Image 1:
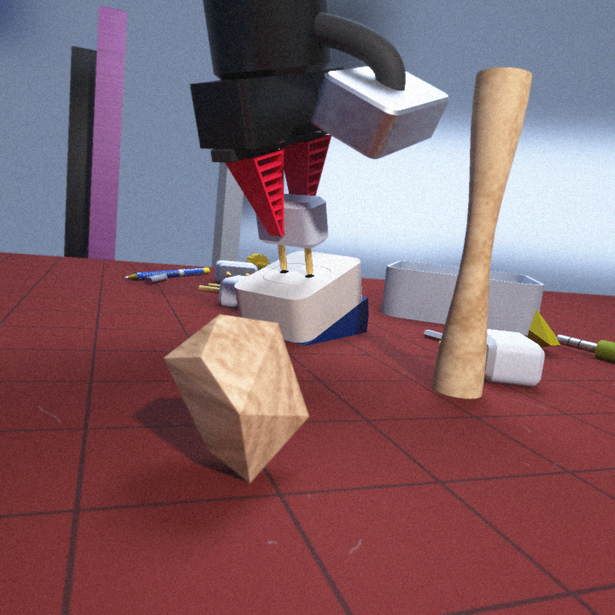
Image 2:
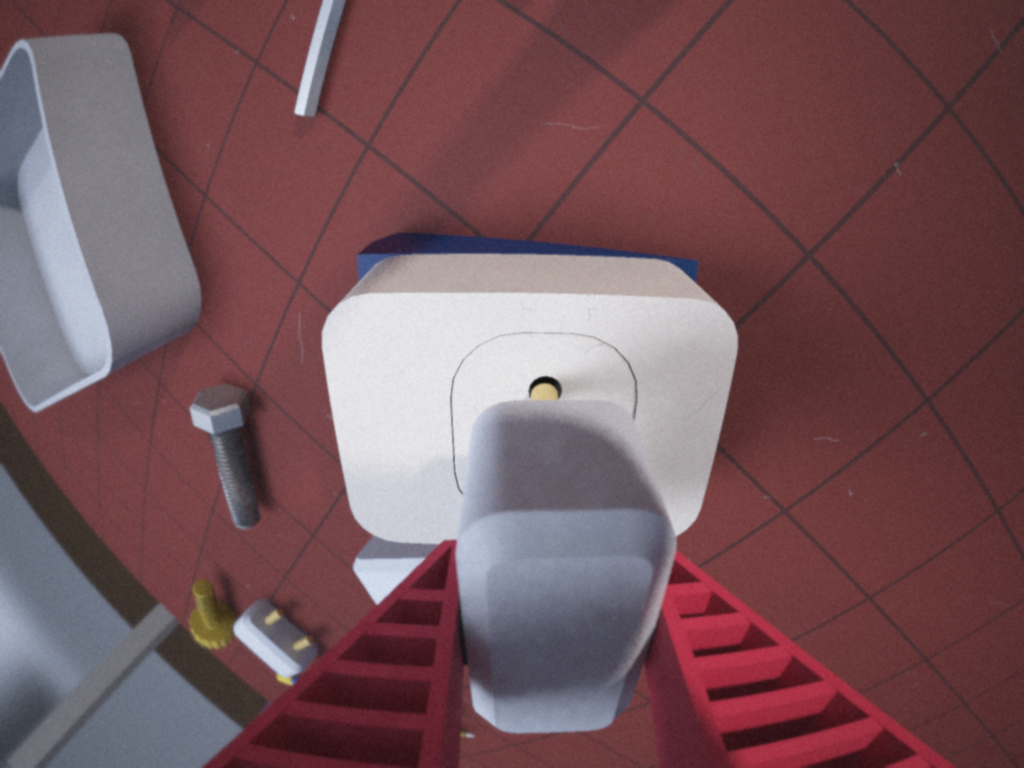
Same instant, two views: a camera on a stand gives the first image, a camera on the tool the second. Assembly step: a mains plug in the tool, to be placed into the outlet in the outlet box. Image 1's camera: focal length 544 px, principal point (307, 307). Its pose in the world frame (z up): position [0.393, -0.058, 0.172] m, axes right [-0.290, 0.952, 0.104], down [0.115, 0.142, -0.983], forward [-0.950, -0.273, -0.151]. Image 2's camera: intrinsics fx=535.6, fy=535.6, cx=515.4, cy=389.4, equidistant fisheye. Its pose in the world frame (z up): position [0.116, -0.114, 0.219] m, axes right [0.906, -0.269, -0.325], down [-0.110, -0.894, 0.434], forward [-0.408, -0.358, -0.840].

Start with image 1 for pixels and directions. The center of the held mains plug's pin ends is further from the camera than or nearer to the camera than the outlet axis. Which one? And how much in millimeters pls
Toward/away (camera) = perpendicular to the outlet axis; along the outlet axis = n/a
0.0 mm
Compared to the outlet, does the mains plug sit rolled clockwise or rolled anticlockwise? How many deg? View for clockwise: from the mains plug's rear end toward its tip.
1 degree anticlockwise
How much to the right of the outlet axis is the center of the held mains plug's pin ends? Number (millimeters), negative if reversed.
0.2
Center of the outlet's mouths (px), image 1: (296, 273)
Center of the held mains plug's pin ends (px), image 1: (296, 271)
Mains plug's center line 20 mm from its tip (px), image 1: (293, 239)
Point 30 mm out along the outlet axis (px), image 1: (291, 225)
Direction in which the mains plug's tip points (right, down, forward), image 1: [0.09, 0.91, 0.42]
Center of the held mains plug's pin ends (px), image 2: (542, 442)
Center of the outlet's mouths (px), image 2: (542, 438)
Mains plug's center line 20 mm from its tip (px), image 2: (549, 518)
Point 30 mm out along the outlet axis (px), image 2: (553, 562)
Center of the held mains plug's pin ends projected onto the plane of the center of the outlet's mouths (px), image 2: (542, 437)
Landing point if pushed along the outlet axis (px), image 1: (297, 273)
